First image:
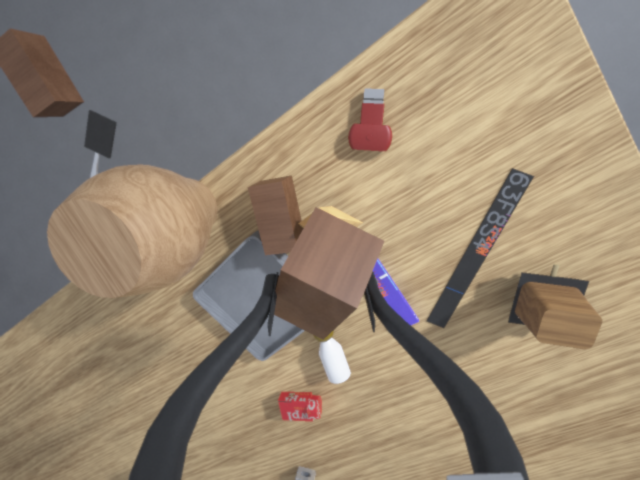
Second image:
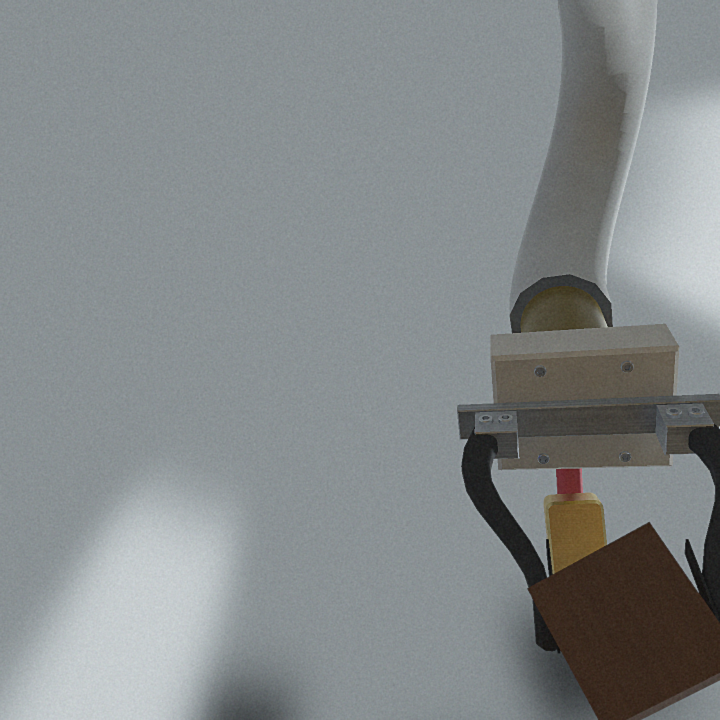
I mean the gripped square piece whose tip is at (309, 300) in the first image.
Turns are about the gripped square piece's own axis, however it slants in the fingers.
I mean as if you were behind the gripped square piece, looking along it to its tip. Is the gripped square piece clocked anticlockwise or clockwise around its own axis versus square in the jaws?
Clockwise
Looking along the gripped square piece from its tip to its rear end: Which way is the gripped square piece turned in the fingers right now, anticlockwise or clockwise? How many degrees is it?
Anticlockwise, 26 degrees
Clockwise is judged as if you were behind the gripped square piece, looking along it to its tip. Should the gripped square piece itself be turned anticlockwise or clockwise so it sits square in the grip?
Anticlockwise
